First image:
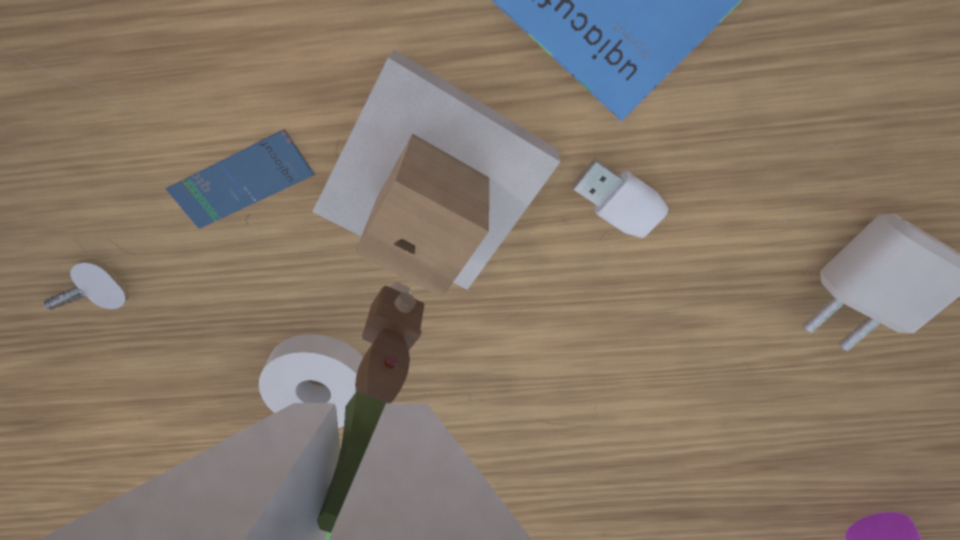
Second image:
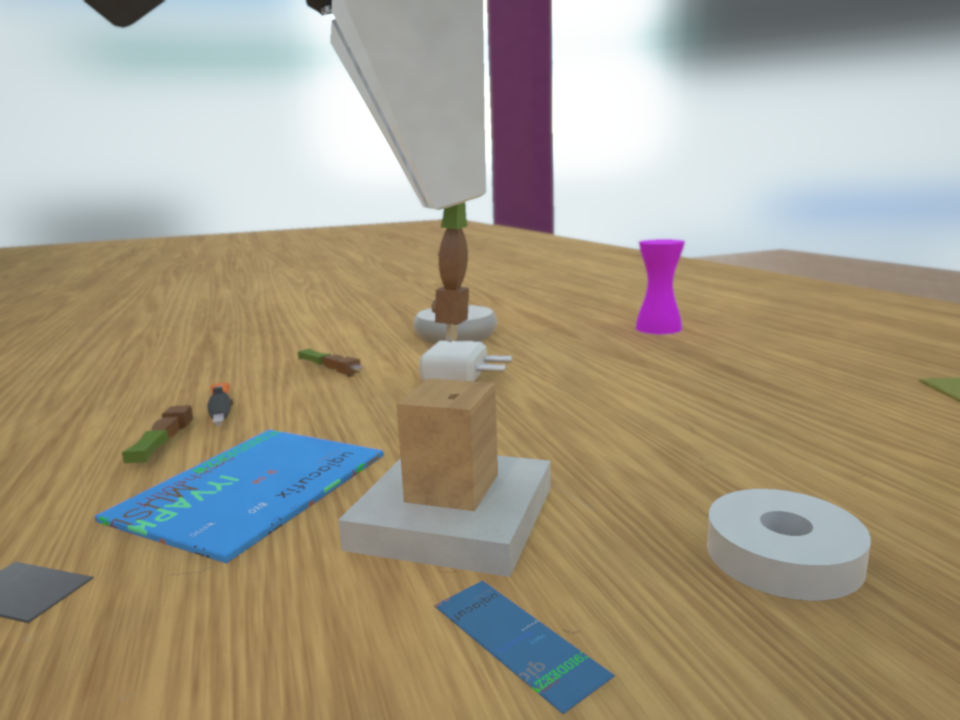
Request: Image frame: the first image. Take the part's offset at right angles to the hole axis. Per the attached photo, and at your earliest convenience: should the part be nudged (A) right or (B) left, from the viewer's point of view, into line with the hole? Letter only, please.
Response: B

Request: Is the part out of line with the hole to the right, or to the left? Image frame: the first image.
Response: right

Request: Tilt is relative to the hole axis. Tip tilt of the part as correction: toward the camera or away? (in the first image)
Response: As correction, the tip should be tilted 4° away from the camera.
